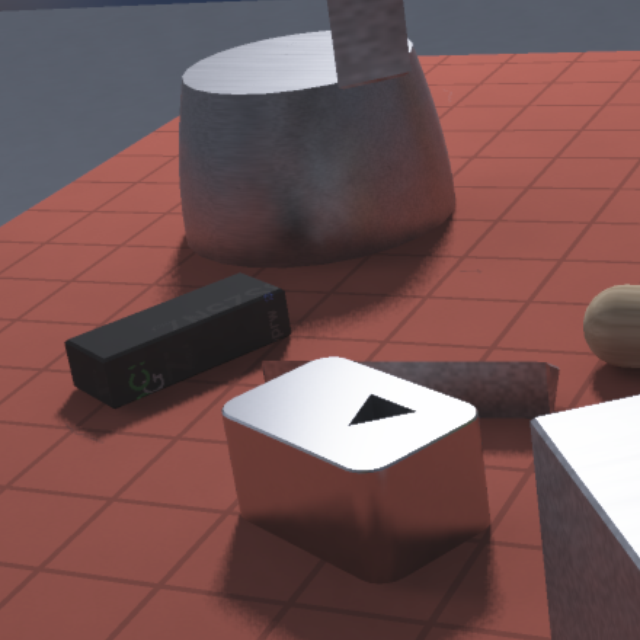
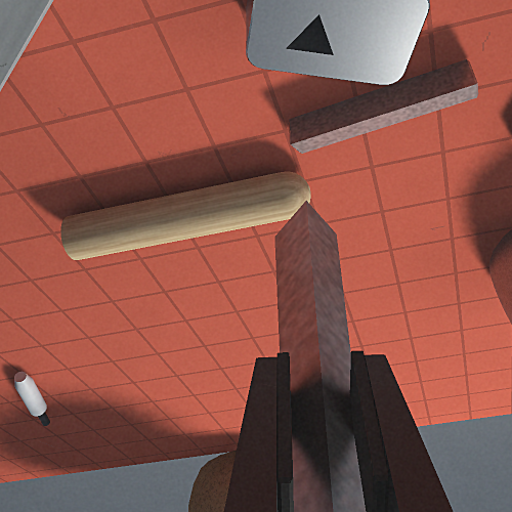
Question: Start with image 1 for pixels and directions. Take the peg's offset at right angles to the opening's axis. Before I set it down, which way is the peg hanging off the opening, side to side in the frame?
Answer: Right

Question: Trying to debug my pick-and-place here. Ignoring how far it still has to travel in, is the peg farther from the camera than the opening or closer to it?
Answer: Closer

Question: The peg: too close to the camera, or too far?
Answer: Too close
